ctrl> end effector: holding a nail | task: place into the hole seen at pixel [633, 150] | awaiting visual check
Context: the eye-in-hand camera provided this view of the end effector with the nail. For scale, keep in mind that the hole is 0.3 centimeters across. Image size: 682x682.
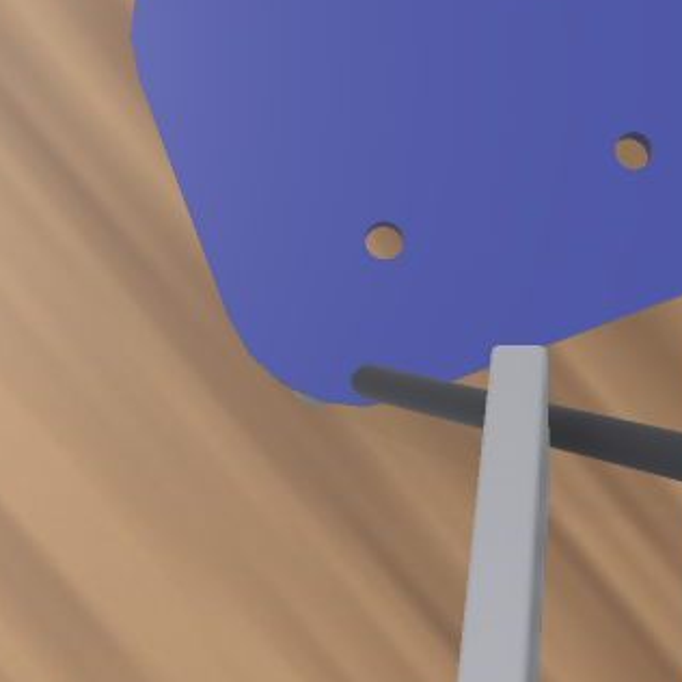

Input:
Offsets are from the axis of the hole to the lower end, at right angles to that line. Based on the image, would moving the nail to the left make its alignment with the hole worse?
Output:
Yes
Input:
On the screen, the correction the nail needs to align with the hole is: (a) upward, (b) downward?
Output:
(a) upward
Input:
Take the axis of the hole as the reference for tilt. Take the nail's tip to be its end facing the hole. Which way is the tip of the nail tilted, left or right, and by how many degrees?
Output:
Left, 18 degrees
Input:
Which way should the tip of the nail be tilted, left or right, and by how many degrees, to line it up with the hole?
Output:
Right, 18 degrees
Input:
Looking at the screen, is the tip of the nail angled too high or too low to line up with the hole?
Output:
Too high
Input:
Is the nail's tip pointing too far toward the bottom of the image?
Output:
No
